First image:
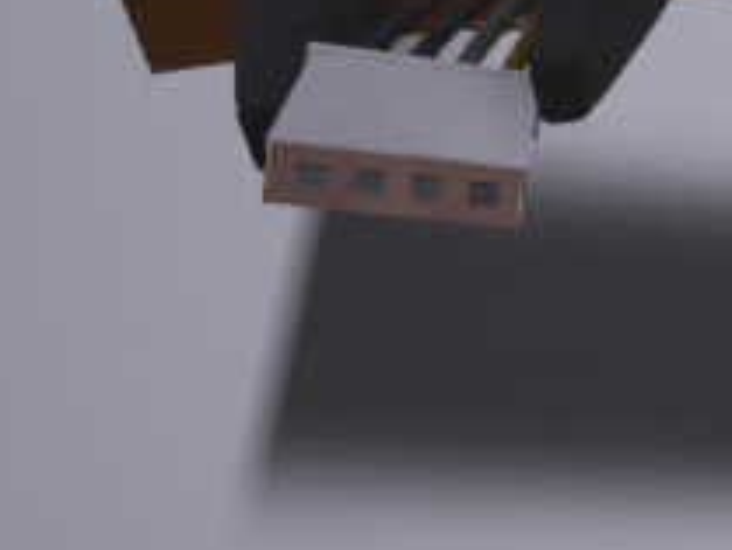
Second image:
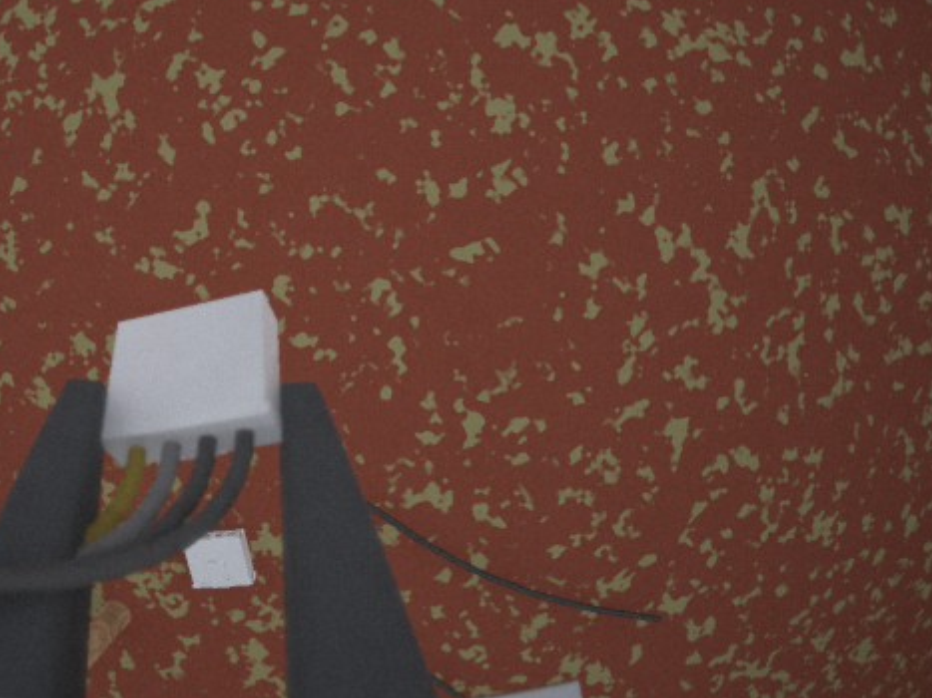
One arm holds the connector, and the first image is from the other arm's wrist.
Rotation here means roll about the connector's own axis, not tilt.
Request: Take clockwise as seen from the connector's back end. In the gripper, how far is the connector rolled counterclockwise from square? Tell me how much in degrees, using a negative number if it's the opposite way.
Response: 20
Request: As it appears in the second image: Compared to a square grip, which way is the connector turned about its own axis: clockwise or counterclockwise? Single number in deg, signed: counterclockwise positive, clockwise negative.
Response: 20
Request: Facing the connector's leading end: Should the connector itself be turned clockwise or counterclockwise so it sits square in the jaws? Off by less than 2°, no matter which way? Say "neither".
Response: Counterclockwise
